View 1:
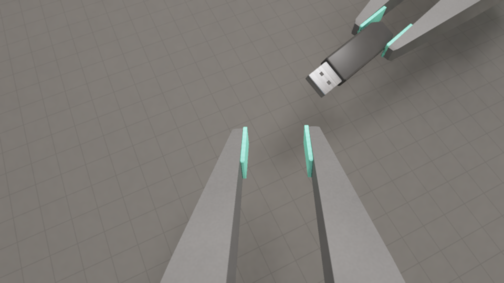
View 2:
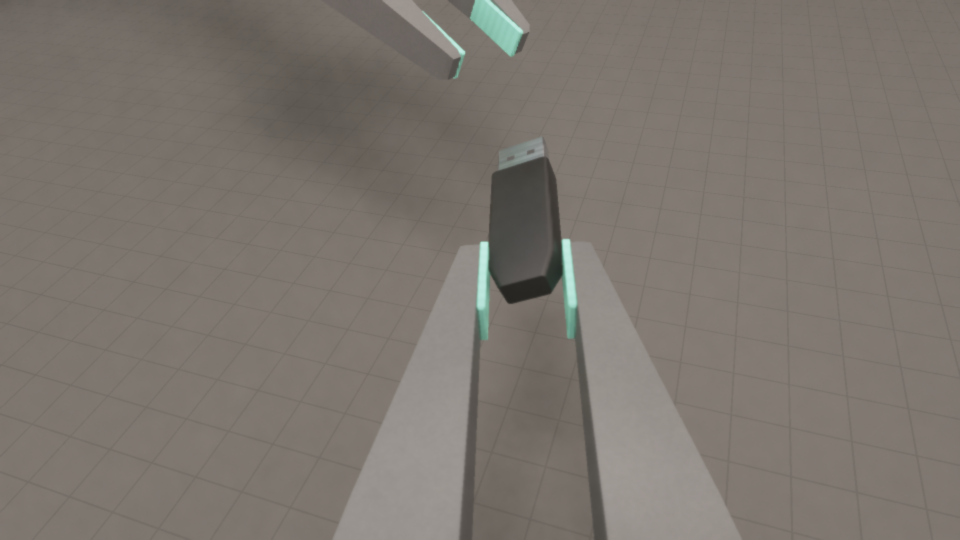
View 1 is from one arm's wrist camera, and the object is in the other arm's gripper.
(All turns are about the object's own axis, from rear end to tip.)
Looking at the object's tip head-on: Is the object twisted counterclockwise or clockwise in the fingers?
clockwise
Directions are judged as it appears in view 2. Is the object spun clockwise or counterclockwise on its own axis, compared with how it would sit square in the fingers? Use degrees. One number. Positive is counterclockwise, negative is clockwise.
+18
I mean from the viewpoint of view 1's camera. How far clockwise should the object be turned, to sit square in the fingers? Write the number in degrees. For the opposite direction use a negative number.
-18
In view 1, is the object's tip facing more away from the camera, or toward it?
toward
